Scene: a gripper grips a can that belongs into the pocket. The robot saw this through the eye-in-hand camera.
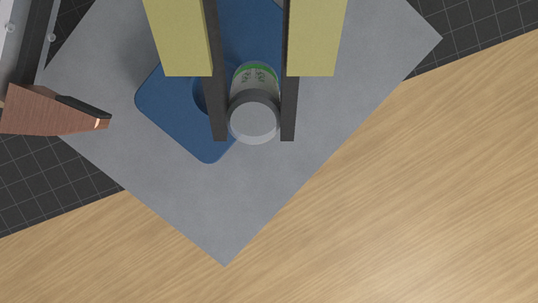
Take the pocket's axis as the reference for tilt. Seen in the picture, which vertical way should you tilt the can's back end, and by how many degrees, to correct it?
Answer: Up, 18°
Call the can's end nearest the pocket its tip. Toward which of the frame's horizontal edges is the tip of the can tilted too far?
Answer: Toward the top edge
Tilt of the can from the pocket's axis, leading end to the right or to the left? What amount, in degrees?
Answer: left, 1°
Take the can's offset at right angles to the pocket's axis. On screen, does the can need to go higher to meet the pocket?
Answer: No
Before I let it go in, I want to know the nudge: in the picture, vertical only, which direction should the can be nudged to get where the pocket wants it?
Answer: Down
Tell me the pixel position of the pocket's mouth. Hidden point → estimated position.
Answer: [219, 91]
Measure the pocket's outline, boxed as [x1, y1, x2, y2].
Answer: [192, 63, 245, 118]
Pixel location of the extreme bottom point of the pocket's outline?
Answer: [219, 118]
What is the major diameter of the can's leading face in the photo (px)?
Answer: 37 px
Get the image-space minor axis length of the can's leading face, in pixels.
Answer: 35 px
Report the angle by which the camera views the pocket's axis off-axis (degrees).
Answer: 9°
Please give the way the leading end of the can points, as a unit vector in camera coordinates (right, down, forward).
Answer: [-0.01, -0.52, 0.85]
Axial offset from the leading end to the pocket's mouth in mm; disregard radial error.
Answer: Unclear from nearly end-on: about 1 to 24 mm. A side view would settle it.
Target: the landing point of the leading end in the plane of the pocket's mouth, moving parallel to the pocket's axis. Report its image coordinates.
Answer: [255, 80]
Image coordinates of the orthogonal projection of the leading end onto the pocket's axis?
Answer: [218, 92]
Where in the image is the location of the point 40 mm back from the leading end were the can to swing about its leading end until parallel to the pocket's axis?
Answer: [252, 87]
